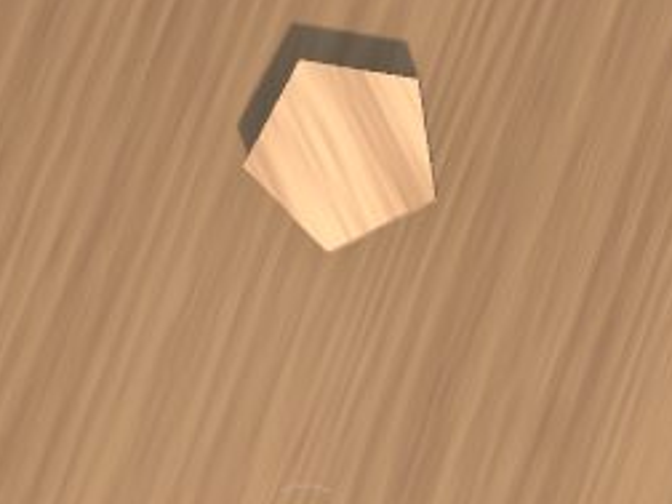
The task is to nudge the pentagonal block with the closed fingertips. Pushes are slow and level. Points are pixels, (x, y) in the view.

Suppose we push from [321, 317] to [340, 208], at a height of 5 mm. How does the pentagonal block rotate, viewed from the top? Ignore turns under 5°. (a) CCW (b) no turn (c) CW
b
